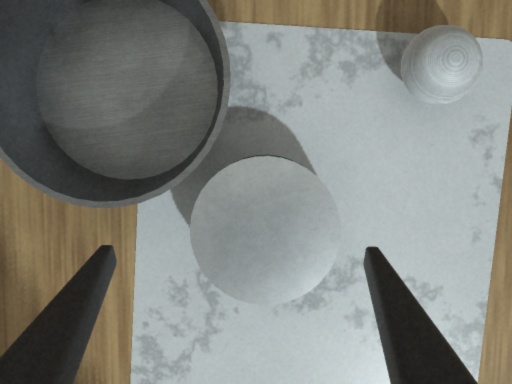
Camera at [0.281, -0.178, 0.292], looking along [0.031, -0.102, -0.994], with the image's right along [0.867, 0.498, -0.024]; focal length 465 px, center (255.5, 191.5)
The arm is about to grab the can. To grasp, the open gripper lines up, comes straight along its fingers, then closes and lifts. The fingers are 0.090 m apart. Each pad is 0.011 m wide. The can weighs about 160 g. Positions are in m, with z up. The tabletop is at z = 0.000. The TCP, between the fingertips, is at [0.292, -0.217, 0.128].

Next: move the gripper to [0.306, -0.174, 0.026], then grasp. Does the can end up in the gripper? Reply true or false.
false

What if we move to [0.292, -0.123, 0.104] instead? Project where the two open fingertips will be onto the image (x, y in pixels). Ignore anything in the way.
[247, 35] and [478, 34]

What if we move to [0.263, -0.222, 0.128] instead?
[36, 224] and [285, 226]

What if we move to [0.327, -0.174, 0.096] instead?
[258, 189] and [472, 190]

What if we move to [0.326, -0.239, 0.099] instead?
[180, 318] and [390, 320]

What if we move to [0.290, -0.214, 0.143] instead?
[98, 250] and [373, 252]

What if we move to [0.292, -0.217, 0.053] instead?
[160, 219] and [333, 220]

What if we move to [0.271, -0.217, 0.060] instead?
[122, 201] and [299, 202]
